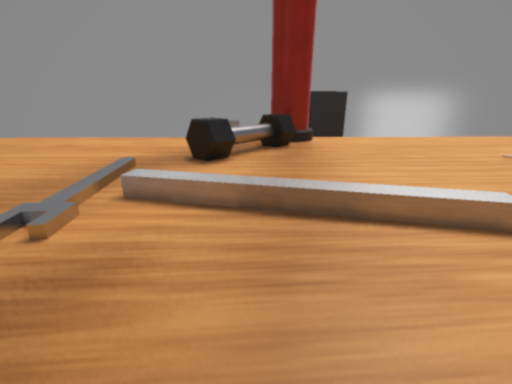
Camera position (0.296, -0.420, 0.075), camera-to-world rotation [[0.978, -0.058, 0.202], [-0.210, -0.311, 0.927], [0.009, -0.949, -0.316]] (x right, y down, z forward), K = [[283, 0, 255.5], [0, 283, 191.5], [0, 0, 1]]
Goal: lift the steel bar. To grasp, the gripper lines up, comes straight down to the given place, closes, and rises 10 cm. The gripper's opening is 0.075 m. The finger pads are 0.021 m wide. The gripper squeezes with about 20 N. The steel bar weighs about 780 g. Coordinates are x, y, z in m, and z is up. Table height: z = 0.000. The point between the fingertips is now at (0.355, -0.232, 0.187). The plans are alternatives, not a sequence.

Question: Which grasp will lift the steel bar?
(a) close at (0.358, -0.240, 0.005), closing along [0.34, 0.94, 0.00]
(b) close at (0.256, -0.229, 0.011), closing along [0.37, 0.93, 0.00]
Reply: (a)

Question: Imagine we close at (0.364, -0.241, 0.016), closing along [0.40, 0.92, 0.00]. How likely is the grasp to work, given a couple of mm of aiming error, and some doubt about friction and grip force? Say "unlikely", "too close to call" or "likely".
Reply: too close to call

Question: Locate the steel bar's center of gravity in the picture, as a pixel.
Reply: (296, 195)

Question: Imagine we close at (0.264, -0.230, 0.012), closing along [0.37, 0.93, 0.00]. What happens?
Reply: A finger hits the steel bar on the way in.
